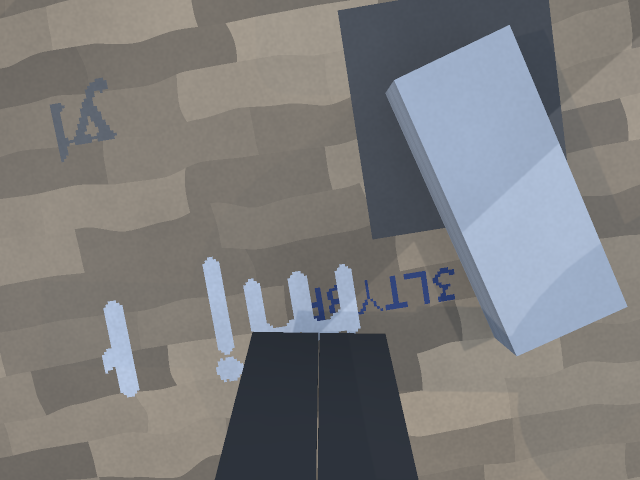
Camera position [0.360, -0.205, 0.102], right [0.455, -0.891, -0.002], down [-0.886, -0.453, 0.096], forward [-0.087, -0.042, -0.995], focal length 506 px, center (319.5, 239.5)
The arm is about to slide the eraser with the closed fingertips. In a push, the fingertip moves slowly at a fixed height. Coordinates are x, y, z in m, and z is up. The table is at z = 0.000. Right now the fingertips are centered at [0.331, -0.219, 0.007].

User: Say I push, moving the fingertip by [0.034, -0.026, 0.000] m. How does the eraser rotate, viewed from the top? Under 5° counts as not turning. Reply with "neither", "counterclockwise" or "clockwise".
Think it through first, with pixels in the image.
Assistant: The push goes from [318, 357] to [525, 261].
In the image, it goes mostly right.
The center of mass is at [501, 195].
The push's line passes below the center of mass.
Pushing right, below the center of mass, turns it counterclockwise.
Answer: counterclockwise
